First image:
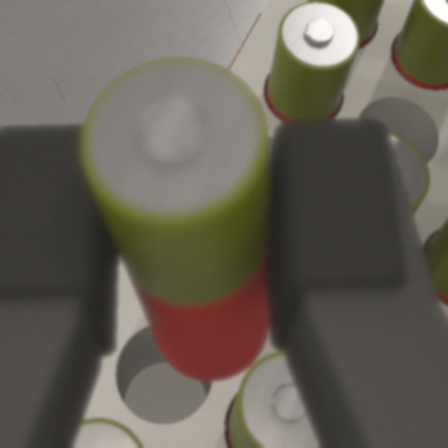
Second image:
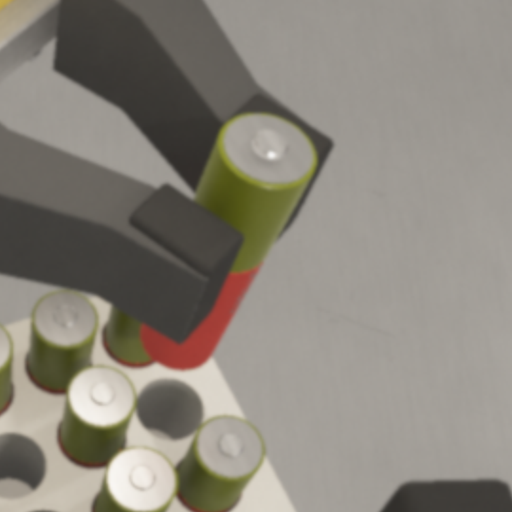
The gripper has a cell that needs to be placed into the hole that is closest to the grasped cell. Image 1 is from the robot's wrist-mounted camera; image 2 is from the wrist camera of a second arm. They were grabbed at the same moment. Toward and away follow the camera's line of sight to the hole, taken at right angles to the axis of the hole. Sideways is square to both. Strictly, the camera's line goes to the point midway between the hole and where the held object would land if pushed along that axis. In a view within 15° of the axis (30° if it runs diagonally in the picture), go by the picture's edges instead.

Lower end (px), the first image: [211, 322]
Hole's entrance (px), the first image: [164, 371]
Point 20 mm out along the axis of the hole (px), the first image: [163, 341]
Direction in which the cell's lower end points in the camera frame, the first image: [0.05, 0.55, 0.84]
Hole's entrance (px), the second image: [169, 408]
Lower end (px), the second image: [176, 339]
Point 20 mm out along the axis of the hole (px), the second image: [186, 367]
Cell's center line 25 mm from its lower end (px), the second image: [216, 257]
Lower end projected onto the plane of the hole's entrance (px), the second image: [146, 421]
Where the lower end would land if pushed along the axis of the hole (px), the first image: [202, 384]
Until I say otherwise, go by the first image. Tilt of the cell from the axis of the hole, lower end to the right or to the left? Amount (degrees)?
6° right
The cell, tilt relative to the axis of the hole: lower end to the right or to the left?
Right
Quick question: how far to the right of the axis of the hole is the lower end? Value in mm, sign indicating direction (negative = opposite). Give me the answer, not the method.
6.1
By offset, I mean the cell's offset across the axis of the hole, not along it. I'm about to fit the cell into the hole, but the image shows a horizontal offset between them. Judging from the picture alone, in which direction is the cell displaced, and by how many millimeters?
Right, 6.1 mm.
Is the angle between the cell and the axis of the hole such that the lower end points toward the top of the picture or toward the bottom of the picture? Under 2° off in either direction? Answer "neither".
neither
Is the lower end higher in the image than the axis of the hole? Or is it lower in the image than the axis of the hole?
Lower
